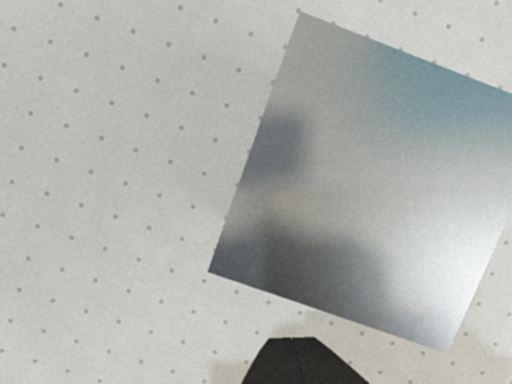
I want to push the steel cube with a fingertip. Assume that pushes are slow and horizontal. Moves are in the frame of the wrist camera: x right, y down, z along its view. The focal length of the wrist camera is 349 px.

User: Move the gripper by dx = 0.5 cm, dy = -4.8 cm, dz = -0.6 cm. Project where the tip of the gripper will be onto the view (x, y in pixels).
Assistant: (315, 182)

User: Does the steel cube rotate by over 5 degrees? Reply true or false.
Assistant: true

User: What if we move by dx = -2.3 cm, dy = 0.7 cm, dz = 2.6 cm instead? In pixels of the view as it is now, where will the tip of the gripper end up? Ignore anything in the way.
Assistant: (215, 347)
